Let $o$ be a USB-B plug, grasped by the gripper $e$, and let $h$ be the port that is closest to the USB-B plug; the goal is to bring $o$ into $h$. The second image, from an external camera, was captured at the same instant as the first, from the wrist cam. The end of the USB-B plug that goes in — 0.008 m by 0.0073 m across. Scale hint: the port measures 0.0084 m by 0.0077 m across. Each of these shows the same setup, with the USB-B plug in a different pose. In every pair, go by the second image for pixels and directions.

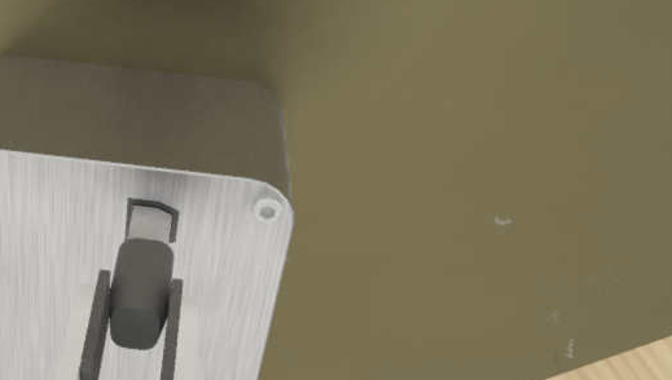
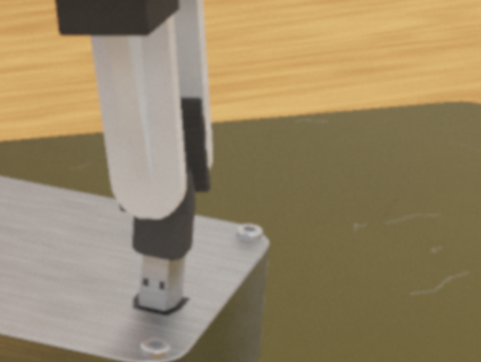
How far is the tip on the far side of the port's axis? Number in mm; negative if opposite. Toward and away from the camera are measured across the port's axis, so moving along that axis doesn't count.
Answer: 0.0
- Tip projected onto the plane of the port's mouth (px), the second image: (158, 302)
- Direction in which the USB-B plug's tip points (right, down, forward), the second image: [-0.05, 0.91, 0.41]

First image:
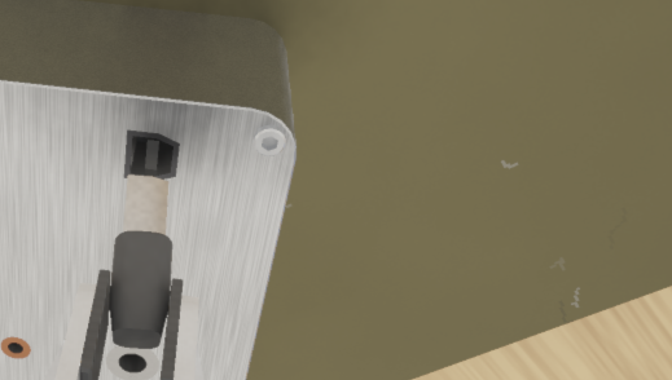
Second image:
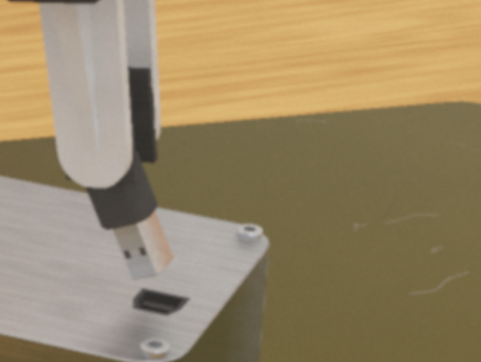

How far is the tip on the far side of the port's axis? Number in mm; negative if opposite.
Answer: 0.5
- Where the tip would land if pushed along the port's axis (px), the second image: (148, 300)
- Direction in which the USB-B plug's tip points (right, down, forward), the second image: [0.35, 0.89, 0.30]

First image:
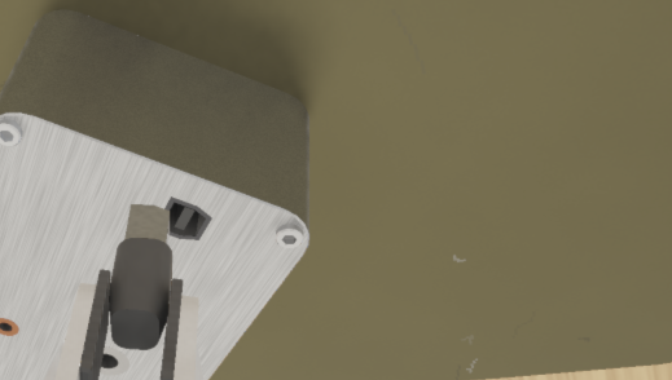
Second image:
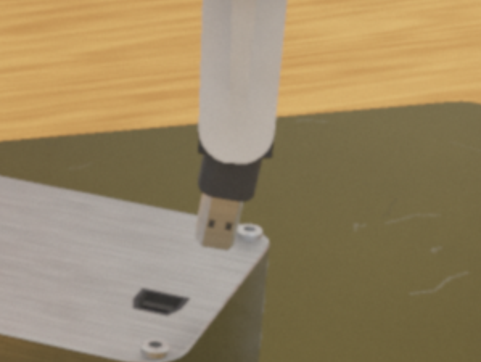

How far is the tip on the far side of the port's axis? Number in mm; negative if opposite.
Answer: 5.7
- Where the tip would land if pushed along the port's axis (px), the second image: (210, 294)
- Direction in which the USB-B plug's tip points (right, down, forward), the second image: [-0.17, 0.87, 0.47]

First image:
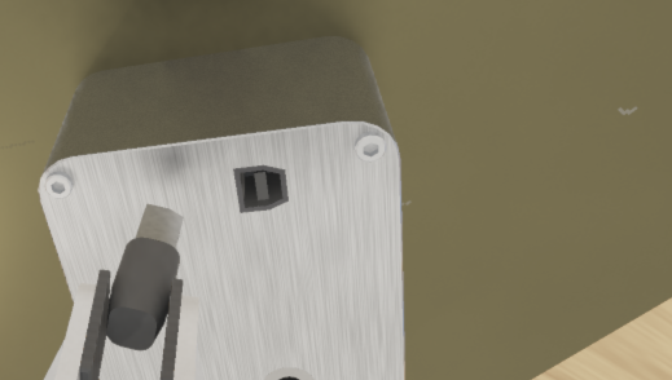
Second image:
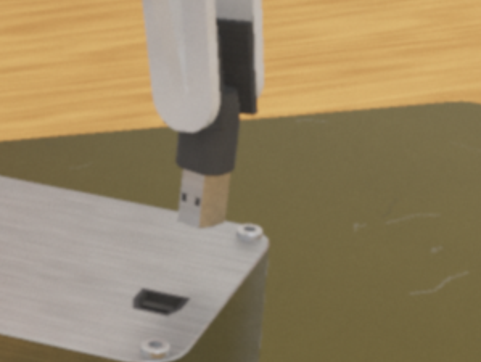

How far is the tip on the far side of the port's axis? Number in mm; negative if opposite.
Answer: 17.3
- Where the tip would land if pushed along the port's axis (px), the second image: (195, 268)
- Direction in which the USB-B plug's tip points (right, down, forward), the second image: [-0.09, 0.94, 0.33]

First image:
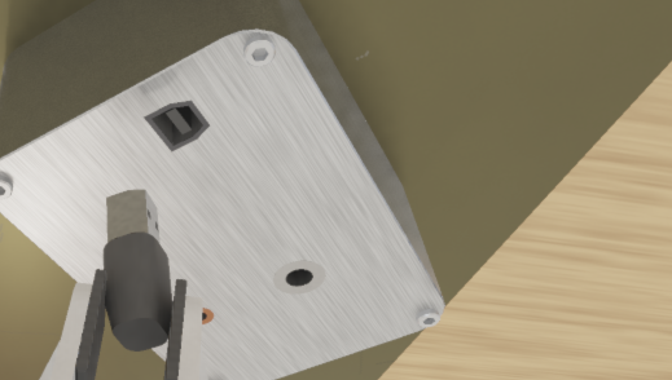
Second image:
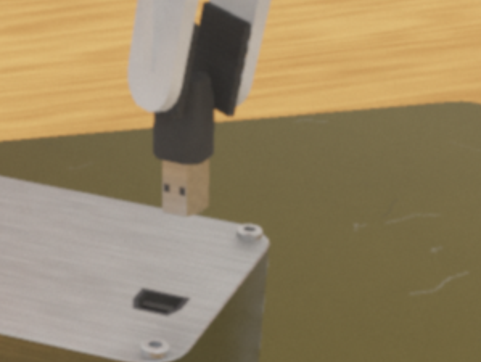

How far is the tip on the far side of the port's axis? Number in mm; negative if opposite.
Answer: 9.9
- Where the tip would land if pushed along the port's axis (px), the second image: (177, 282)
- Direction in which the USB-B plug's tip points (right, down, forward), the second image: [0.00, 0.92, 0.40]
